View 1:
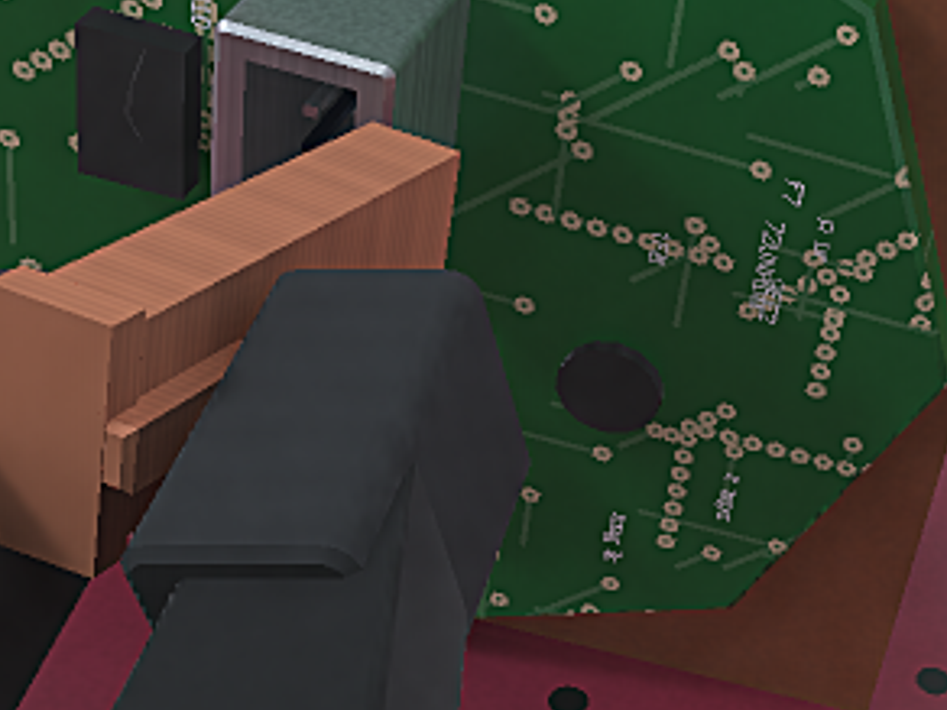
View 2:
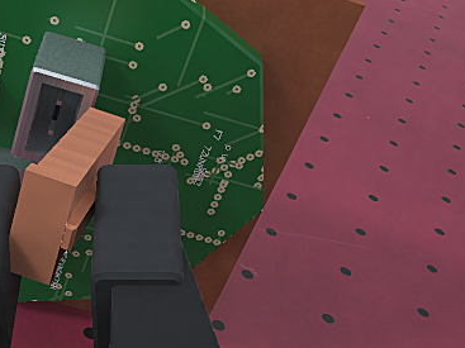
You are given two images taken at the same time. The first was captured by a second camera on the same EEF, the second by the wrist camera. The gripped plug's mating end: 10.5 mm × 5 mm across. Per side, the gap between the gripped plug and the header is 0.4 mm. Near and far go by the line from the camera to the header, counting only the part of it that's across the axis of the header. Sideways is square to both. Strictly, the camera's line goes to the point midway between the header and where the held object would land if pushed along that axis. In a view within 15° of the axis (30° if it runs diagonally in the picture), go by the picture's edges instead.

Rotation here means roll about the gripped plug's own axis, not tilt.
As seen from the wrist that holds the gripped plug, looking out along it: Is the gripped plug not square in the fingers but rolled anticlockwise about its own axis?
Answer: No
